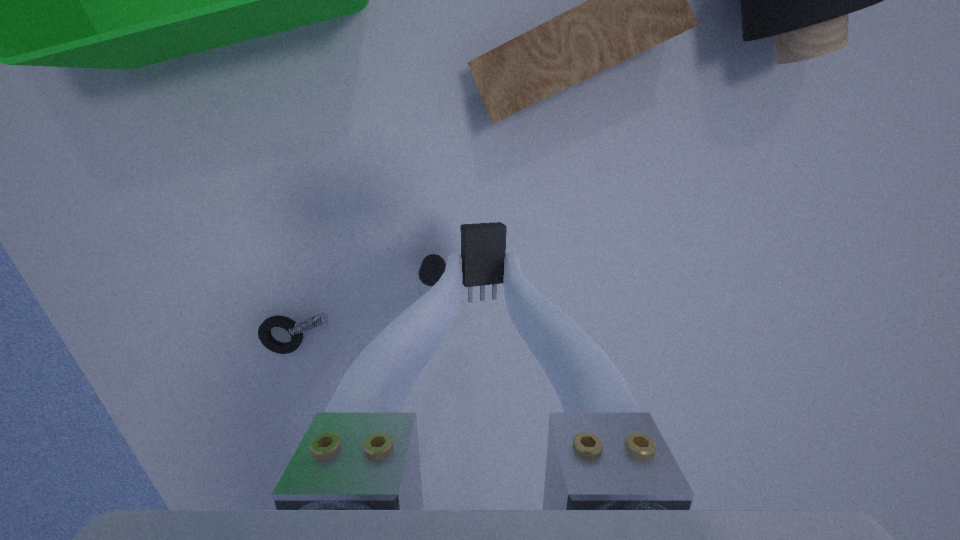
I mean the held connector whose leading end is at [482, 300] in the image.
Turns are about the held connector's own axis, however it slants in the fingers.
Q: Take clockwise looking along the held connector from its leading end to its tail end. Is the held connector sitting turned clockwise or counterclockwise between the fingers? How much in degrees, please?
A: 18° clockwise

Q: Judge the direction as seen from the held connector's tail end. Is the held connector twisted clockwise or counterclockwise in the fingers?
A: counterclockwise
